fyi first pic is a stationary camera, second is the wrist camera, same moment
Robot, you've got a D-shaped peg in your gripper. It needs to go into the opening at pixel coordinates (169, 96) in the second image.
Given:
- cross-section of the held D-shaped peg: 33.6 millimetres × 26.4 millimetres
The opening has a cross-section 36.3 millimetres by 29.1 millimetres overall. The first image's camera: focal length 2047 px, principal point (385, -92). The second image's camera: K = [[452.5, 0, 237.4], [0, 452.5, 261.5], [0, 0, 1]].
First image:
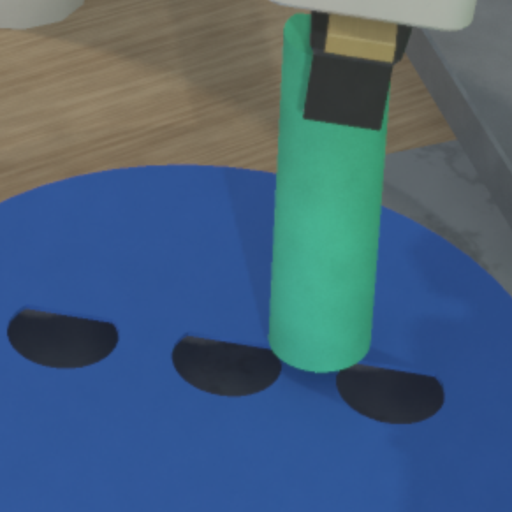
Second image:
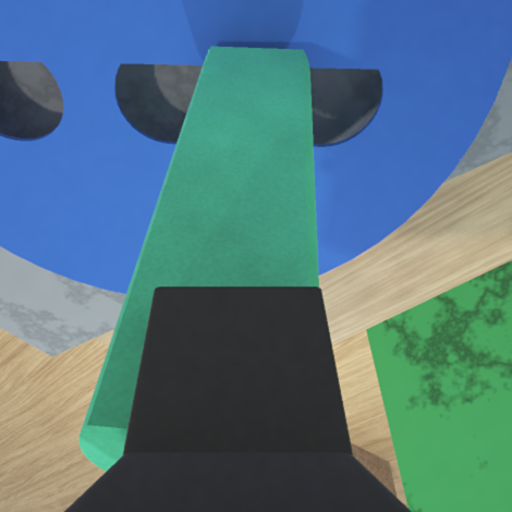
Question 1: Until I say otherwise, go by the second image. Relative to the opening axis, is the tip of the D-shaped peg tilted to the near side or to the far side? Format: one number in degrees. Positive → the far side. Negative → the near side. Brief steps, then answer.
Tip at (256, 79)
50 mm back along its center line: (242, 174)
If it were straight, that would be at (261, 173)
The difference has a component of 3.3 px to the far side
At about 3.53 px/mm, that's 3.3 / 3.53 = 0.9 mm
Its rear end leans asin(0.9 / 50) = 1° that way, so its tip points to the near side
Answer: -1
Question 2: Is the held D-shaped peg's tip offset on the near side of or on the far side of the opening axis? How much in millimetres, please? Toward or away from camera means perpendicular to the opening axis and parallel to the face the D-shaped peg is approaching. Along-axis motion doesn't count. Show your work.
The second image: tip at (256, 79), opening at (169, 96)
The first image: tip at (319, 338), opening at (227, 359)
Let g be the gap along the axis, d the offset away from the second image's camera, and s the offset to the right in the second image
s ≈ 27.5 mm
In the second image it looks -12.4 mm out along the axis: 0.46 g + 0.87 d - 0.16 s = -12.4
In the first image it looks 10.8 mm out along the axis: 0.78 g - 0.62 d - 0.09 s = 10.8
Solving: g = 6.8 mm, d = -12.8 mm
Answer: near side, 12.8 mm
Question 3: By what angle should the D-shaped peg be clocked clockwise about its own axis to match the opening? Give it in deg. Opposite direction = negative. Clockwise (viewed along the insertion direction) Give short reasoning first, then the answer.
Across its tip, its midline runs from (203, 77) to (309, 81)
Matched to the opening, that would run from (203, 76) to (309, 82)
So it's rolled about 1° counterclockwise
Answer: 1
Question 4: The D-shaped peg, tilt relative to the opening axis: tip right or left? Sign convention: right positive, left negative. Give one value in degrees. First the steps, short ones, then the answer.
Tip at (256, 79)
50 mm back along its center line: (242, 174)
If it were straight, that would be at (261, 173)
The difference has a component of 18.7 px left
At about 4.19 px/mm, that's 18.7 / 4.19 = 4.5 mm
Its rear end leans asin(4.5 / 50) = 5° that way, so its tip points right
Answer: 5
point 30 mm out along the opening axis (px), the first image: (238, 285)
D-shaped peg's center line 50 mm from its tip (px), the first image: (327, 213)
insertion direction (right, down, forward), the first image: [-0.16, 0.88, 0.44]
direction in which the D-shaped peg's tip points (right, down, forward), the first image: [-0.06, 0.89, 0.45]
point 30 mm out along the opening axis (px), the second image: (158, 145)
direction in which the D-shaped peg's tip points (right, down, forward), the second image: [0.09, -0.73, 0.68]
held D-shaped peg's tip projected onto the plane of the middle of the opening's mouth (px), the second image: (255, 70)
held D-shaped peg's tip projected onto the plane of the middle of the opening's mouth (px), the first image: (316, 354)
